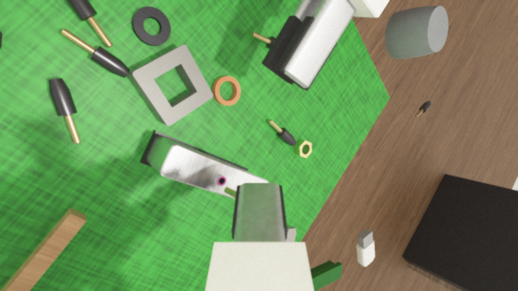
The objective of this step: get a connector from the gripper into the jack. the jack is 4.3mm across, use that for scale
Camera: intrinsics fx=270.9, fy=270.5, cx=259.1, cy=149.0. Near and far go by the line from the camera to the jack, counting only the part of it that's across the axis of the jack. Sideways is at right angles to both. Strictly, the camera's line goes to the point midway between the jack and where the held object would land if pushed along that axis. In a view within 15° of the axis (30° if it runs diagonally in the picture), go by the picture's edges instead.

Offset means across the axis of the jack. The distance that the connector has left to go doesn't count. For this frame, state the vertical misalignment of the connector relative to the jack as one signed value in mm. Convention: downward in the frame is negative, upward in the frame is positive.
-3.2 mm
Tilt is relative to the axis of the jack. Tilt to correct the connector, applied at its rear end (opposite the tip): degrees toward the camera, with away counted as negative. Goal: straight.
20°
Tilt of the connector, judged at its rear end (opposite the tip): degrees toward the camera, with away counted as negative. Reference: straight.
-20°
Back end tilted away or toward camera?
away
